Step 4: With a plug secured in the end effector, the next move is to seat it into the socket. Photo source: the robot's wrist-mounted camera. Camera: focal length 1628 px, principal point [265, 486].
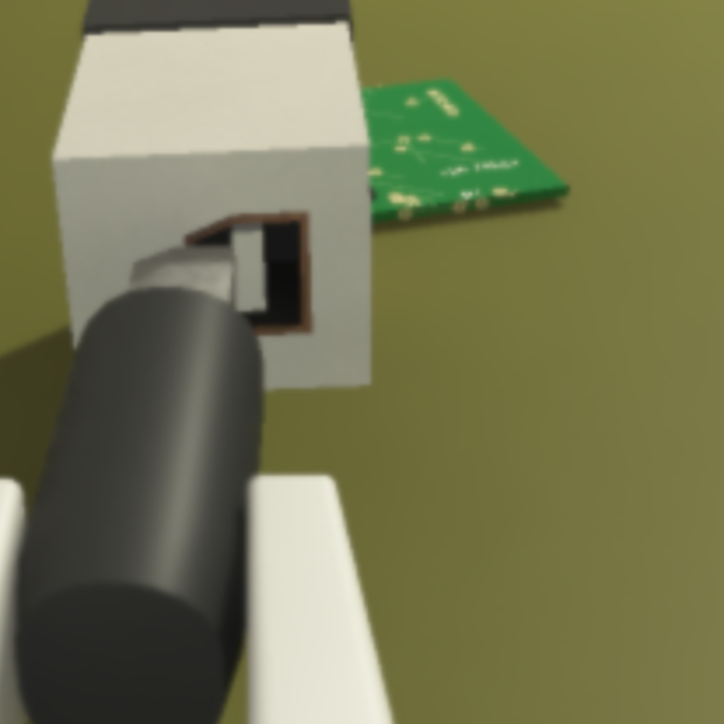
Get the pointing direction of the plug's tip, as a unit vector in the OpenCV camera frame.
[0.04, -0.55, 0.83]

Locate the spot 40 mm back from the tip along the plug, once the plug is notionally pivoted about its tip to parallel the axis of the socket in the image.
[162, 629]

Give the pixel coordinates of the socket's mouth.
[249, 276]

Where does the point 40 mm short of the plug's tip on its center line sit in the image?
[125, 644]

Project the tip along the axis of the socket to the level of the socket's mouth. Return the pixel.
[187, 278]

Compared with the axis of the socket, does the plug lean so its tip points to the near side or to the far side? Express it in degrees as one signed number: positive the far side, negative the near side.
-2

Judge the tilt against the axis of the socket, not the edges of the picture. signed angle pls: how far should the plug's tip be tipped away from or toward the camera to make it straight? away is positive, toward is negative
+2°

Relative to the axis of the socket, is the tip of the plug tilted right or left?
right

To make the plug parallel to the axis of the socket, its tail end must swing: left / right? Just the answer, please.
right

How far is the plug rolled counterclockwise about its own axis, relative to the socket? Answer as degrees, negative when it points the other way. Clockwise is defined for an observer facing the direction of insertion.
-2

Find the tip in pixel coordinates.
[186, 295]

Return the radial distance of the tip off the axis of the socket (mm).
4.6 mm
